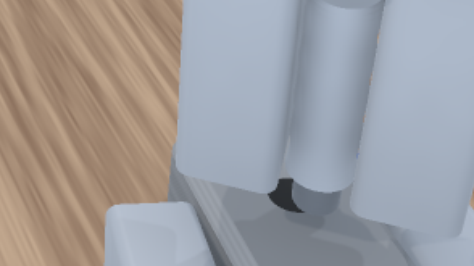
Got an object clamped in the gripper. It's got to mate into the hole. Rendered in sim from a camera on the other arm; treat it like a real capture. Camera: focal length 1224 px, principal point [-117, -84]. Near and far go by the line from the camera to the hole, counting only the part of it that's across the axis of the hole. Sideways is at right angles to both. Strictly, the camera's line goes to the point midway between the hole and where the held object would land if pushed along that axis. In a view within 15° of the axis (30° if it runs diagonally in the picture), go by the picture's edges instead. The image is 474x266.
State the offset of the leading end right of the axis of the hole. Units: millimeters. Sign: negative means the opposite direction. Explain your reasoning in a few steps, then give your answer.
Leading end at [315, 198], hole at [294, 195]
Gap along the axis ≈ 1.7 mm
Pushed straight in, it lands at [313, 209]
Its miss has a component of 21.9 px right
Scale that way ≈ 8.58 px/mm
Offset = 21.9 / 8.58 = 2.6 mm
Final answer: +2.6

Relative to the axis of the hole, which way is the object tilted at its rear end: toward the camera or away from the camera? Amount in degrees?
9° toward

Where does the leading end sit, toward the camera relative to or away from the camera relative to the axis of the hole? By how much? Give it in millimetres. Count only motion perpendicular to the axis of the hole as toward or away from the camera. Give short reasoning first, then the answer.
Leading end at [315, 198], hole at [294, 195]
Gap along the axis ≈ 1.7 mm
Pushed straight in, it lands at [313, 209]
Its miss has a component of 9.7 px toward the camera
Scale that way ≈ 5.2 px/mm
Offset = 9.7 / 5.2 = 1.9 mm
Final answer: 1.9 mm toward

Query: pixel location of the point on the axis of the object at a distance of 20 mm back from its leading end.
[333, 81]

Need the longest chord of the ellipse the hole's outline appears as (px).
55

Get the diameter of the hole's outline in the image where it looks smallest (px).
33

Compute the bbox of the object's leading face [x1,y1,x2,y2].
[291, 180, 339, 216]

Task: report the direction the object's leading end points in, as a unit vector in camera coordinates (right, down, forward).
[0.11, 0.80, 0.59]

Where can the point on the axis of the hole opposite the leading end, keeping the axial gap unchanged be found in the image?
[295, 184]

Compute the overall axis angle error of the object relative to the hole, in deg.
9
